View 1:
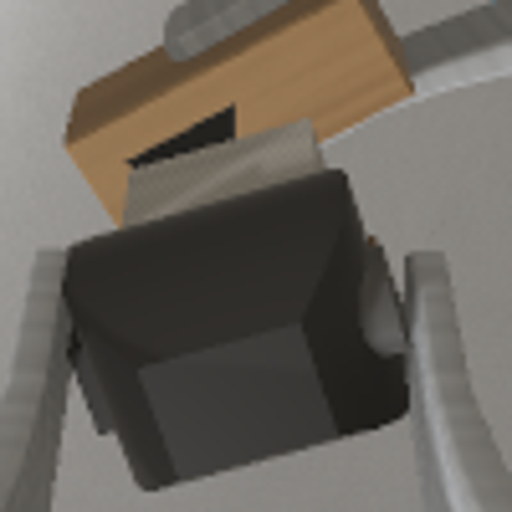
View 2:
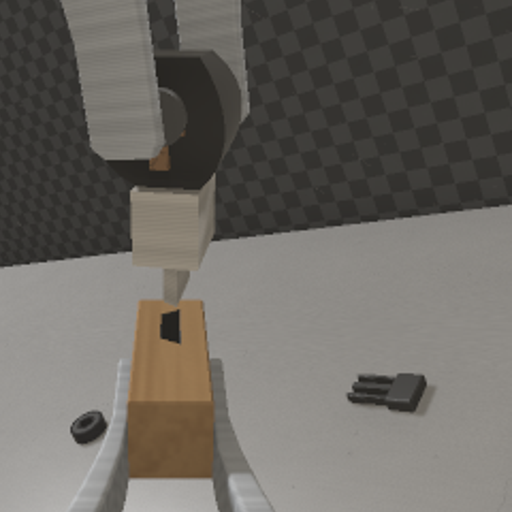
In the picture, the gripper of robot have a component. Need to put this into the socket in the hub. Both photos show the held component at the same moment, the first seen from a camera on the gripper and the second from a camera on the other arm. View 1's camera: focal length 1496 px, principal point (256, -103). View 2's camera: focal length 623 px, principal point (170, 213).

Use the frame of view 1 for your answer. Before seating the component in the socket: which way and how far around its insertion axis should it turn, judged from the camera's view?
counterclockwise 12°

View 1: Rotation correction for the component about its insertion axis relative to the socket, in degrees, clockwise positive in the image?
-12

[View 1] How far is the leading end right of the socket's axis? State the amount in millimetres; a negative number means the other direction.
5

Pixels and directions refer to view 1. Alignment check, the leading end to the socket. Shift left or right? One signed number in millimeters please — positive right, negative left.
-5

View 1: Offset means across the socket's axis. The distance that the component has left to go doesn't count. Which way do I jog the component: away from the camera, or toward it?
away
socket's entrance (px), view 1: (187, 147)
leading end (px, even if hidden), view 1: (236, 154)
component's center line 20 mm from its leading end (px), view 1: (237, 247)
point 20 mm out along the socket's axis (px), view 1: (181, 232)
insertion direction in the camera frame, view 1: [-0.01, -0.27, 0.96]
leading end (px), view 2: (176, 292)
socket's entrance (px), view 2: (170, 325)
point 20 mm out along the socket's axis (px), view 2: (170, 235)
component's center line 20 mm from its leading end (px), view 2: (175, 192)
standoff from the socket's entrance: 11 mm
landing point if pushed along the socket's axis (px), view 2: (176, 343)
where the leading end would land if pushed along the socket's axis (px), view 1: (236, 111)
